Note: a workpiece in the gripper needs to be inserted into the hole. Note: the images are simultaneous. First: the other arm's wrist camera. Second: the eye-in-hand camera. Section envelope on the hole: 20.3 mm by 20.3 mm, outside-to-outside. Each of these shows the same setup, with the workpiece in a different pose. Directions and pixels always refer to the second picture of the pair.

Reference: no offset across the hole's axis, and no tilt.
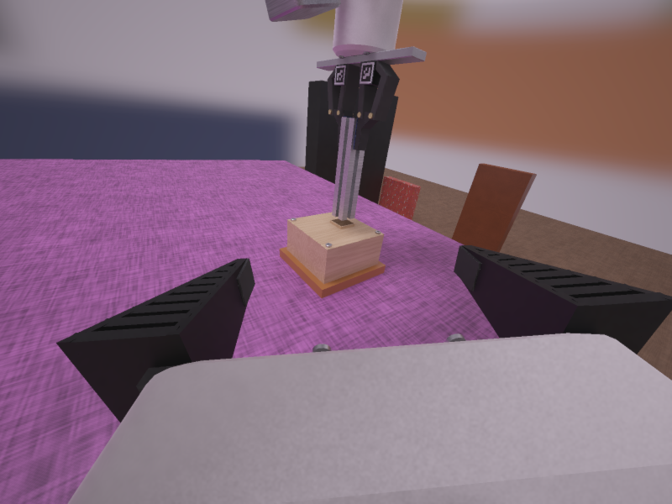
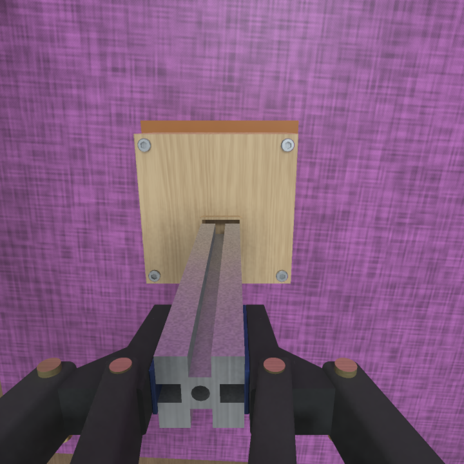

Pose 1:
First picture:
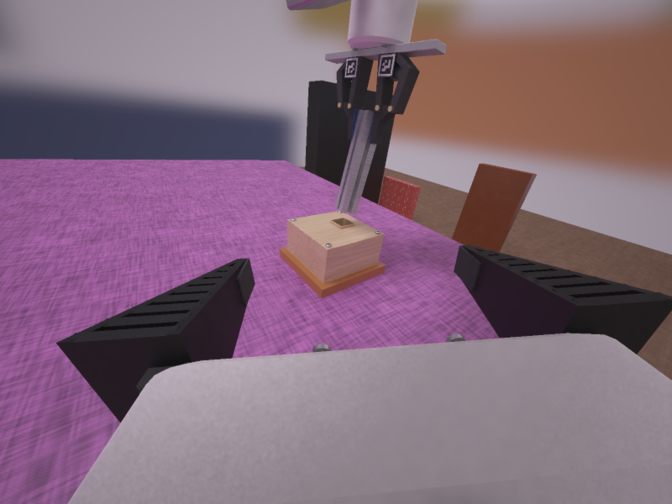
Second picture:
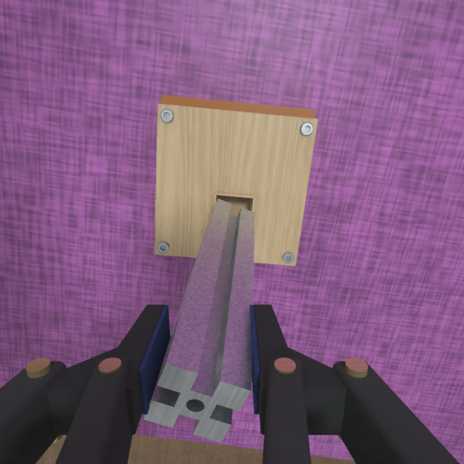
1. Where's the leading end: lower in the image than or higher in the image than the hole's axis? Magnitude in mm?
0 mm
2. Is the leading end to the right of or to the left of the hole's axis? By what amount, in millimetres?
Left, 2 mm
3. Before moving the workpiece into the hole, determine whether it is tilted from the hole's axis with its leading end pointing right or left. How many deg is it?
Right, 3°
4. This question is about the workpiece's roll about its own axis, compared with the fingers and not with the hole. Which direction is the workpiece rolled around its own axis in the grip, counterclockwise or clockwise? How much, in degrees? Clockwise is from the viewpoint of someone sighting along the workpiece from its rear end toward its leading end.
Clockwise, 21°
